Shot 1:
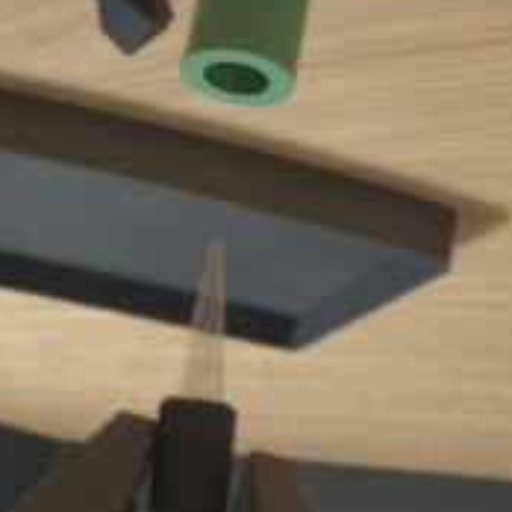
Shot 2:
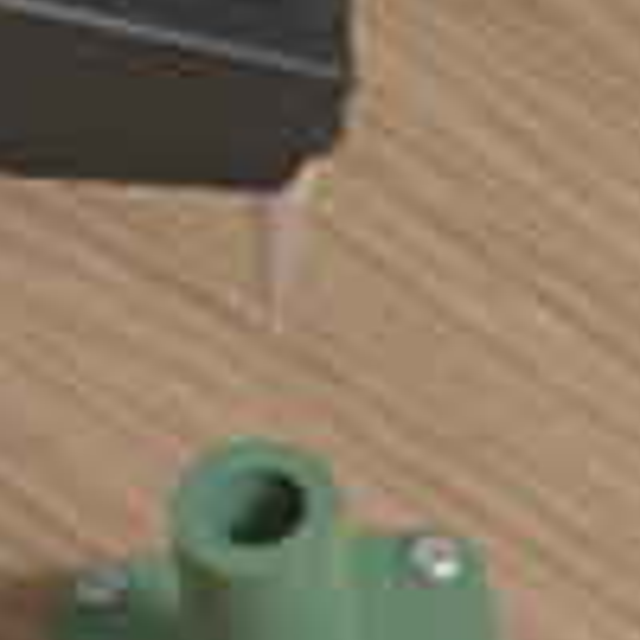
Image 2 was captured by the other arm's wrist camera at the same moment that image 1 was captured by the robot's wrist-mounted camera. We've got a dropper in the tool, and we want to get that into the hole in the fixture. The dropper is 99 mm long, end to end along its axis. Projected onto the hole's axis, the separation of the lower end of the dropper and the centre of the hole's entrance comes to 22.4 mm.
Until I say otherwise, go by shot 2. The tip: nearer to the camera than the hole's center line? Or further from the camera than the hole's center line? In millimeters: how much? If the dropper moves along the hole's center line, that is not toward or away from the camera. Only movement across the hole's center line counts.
further, 1.8 mm
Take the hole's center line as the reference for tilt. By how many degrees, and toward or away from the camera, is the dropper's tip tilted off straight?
4 degrees, toward the camera.
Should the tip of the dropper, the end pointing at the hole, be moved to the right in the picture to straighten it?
Yes
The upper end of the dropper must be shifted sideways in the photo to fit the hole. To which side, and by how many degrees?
Left, 6°
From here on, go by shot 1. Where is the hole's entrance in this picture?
(236, 79)
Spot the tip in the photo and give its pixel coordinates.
(218, 239)
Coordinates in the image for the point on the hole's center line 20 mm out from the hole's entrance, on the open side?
(209, 212)
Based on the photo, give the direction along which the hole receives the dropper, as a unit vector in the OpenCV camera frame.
[0.16, -0.98, 0.09]
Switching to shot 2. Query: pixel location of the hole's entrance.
(256, 506)
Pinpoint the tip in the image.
(272, 324)
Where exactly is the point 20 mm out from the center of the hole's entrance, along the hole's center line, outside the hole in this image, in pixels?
(240, 362)
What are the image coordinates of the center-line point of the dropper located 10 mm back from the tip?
(275, 238)
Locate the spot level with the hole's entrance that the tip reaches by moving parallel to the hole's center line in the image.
(287, 488)
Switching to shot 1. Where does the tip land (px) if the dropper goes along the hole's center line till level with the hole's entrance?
(247, 91)
